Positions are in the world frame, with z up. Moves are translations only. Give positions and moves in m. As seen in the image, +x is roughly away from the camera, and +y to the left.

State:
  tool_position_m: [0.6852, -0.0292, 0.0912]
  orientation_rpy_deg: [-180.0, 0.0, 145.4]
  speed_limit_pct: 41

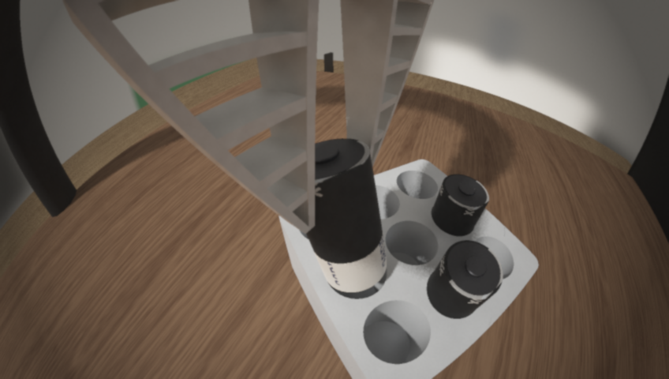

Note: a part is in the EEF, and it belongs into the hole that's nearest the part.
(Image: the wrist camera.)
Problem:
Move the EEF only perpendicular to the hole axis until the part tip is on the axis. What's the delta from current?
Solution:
[0.0004, -0.0009, 0.0000]
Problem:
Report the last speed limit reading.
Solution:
41%
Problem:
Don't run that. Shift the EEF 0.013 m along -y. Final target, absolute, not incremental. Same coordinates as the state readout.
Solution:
[0.6852, -0.0422, 0.0912]
